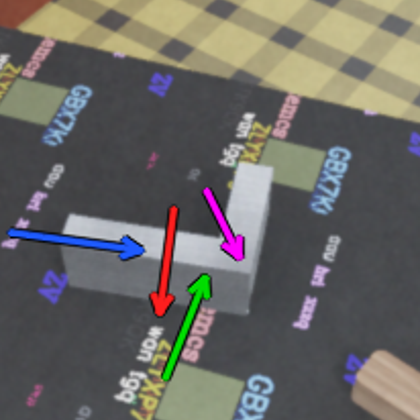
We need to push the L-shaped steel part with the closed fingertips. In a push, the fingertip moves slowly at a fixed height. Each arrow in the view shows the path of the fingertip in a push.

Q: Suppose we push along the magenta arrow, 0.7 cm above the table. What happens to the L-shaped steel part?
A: It slides, and turns clockwise by about 25° (seen from above).

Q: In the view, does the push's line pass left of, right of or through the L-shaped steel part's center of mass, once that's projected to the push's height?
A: Right of it

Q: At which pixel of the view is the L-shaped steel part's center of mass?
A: (190, 251)

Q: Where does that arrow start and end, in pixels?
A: From (206, 191) to (239, 256)
